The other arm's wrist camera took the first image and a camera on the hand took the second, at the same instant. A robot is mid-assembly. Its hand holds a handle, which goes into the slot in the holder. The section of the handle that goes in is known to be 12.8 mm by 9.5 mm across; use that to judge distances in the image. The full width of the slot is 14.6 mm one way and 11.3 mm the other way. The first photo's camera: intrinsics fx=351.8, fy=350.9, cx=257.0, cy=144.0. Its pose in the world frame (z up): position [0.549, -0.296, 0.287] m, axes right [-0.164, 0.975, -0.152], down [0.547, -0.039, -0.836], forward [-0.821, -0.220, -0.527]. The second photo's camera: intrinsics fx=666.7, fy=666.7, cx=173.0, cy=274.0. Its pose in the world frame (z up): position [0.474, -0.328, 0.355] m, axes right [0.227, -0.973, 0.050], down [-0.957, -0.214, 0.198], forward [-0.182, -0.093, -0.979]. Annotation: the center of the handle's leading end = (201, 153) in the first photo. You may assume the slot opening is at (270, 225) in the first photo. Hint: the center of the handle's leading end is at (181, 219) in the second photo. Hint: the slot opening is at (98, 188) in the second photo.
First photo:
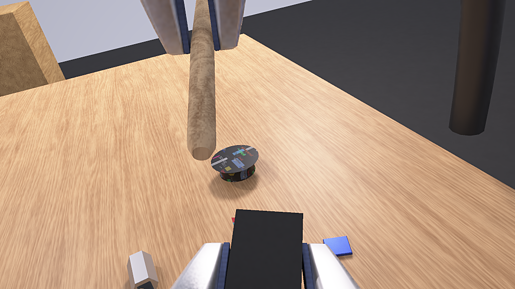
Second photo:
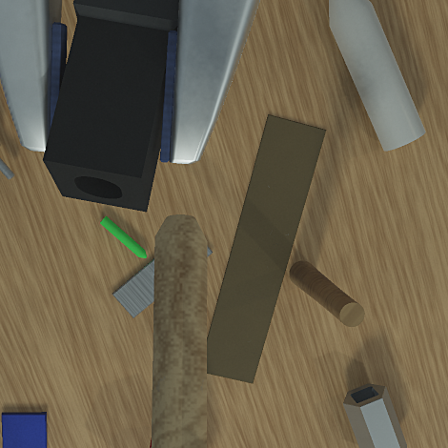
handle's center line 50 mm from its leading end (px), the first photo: (202, 53)
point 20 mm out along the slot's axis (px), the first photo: (274, 177)
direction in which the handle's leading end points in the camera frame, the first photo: [0.09, 0.80, -0.59]
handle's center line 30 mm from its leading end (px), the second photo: (180, 376)
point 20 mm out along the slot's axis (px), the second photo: (80, 268)
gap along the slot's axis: 11.8 mm
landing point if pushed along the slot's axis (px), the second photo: (192, 163)
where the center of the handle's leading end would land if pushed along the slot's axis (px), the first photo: (194, 186)

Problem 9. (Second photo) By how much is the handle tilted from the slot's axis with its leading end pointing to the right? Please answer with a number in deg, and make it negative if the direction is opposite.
-10.5

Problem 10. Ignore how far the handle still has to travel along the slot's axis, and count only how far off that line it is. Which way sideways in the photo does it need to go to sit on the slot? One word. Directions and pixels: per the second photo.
left

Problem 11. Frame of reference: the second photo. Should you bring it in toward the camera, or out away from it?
Out away from it

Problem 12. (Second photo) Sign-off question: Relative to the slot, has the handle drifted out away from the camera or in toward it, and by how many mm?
In toward the camera, 30.0 mm

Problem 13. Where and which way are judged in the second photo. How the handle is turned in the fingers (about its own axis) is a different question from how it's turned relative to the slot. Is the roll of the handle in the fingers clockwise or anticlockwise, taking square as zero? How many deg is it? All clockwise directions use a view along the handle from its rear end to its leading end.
anticlockwise, 10.2°

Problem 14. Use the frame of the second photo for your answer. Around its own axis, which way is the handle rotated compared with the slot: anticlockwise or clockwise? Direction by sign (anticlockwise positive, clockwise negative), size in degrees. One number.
10.2
